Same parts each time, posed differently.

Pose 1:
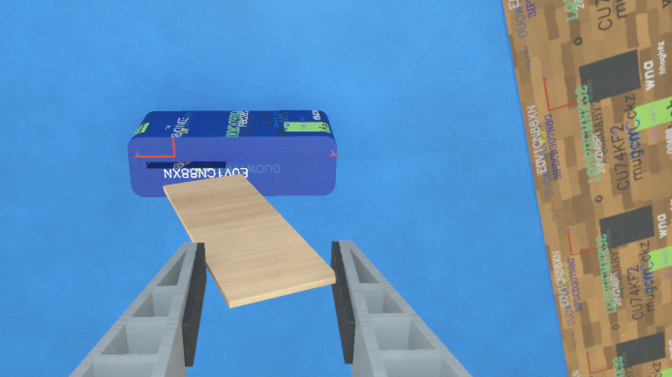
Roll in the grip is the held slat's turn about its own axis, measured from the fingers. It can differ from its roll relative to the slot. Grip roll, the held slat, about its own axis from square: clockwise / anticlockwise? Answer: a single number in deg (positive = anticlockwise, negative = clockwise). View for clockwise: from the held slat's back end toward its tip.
0

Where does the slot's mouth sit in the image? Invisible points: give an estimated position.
(186, 165)

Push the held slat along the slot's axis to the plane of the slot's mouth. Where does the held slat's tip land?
(206, 168)

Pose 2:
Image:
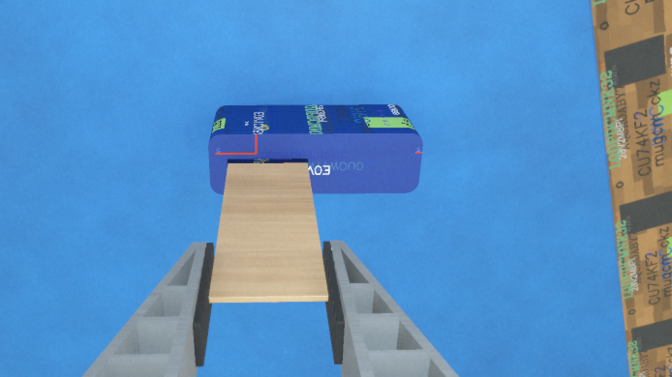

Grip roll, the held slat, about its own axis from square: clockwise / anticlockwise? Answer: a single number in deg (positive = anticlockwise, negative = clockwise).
0

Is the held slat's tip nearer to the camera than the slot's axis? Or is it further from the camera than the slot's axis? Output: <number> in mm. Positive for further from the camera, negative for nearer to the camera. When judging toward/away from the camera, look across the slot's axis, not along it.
0

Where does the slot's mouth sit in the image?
(267, 162)

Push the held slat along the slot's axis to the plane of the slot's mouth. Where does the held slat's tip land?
(267, 162)
